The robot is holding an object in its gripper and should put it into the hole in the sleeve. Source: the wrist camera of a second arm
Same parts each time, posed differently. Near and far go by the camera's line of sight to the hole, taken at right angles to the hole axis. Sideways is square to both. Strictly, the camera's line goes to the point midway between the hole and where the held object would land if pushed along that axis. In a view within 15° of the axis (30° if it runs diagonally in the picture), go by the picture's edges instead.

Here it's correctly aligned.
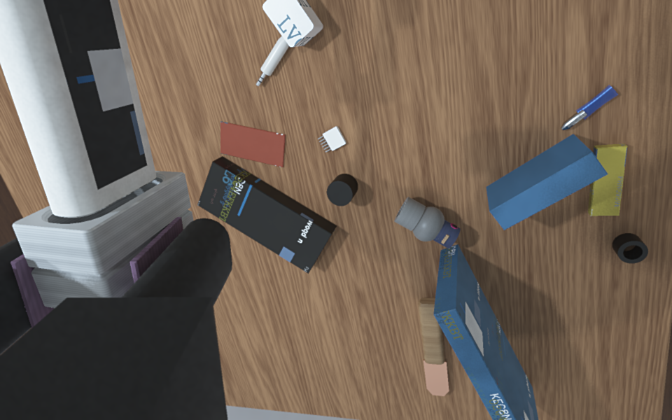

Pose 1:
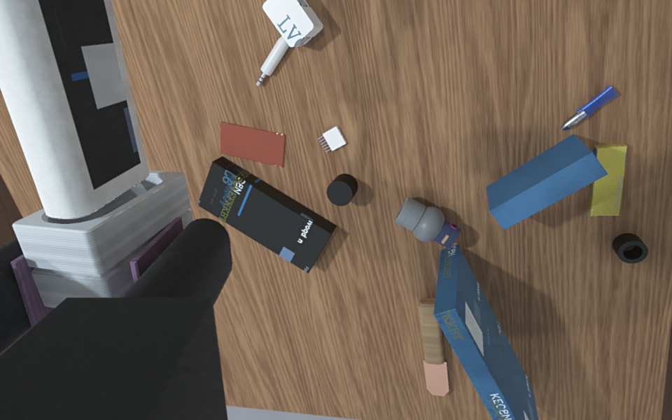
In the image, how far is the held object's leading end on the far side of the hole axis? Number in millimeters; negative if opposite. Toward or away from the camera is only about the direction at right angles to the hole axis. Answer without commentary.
-2

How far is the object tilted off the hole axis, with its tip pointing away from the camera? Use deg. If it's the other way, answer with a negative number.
2.4

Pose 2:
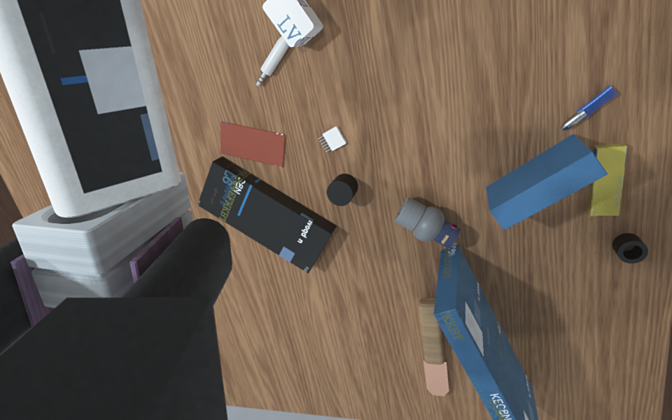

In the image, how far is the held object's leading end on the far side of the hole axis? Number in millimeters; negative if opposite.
-4

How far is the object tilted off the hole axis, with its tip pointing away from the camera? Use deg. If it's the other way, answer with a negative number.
0.4

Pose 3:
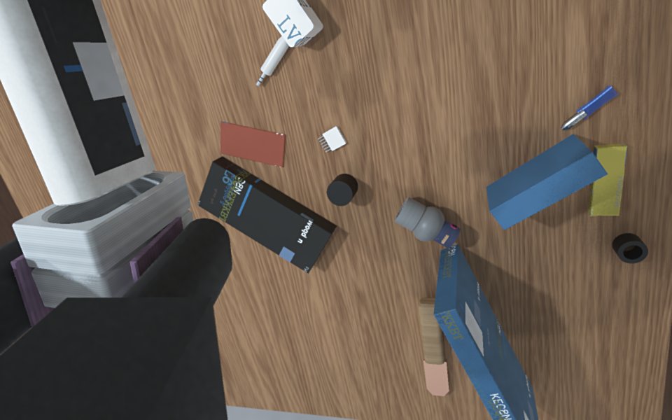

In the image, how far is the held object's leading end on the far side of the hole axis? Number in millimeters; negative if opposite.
3

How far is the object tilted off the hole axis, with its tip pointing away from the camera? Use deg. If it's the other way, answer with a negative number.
-7.8

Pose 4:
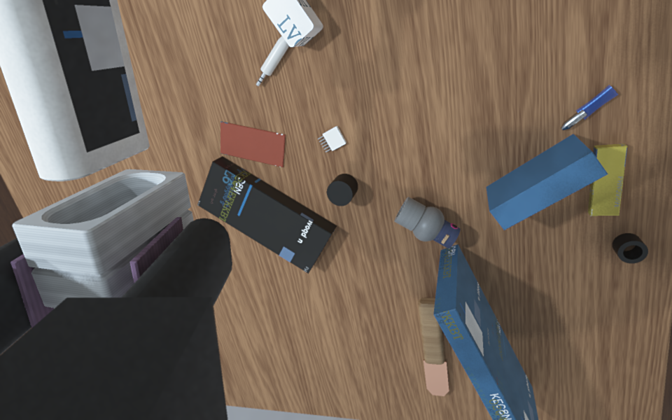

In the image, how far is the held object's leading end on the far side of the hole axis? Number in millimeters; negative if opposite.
0

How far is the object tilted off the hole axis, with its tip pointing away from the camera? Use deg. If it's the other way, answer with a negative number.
0.1

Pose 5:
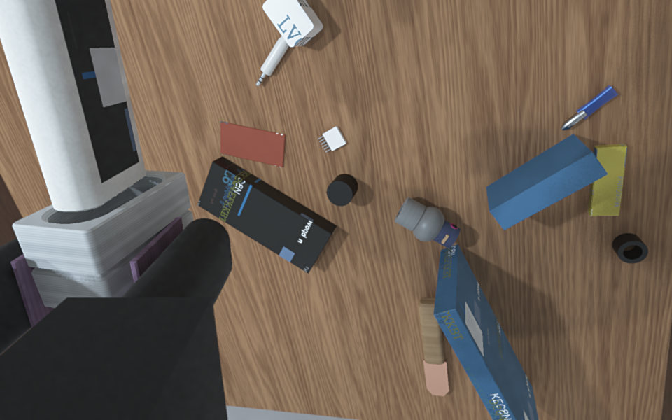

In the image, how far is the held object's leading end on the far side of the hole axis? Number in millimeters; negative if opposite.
2

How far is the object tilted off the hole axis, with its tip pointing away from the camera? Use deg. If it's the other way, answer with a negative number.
-1.2

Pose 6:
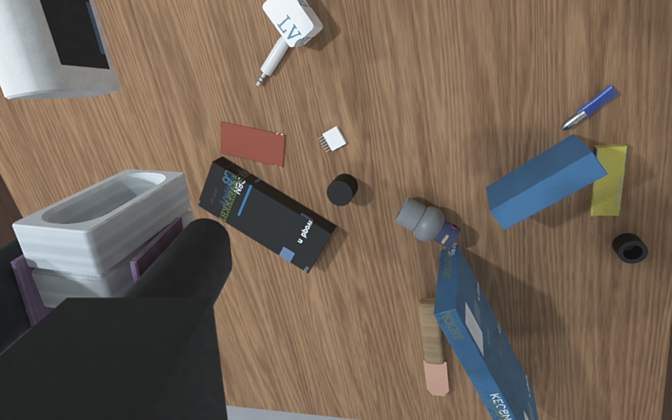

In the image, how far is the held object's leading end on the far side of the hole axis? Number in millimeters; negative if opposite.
-3

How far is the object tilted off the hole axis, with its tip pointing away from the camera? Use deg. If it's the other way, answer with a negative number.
-10.8

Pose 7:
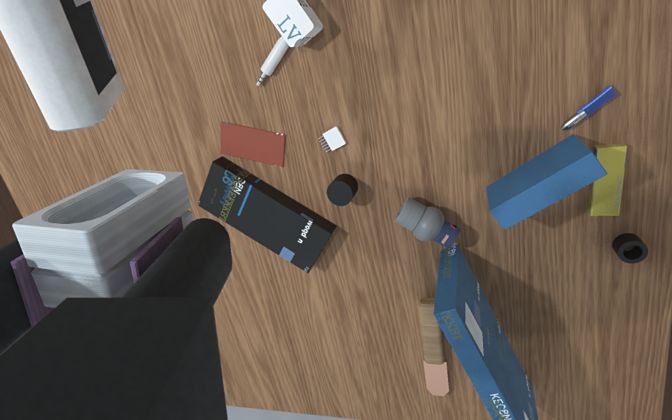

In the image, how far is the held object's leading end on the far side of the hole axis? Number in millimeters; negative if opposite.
2

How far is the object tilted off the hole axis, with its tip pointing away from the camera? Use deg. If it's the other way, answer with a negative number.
7.8
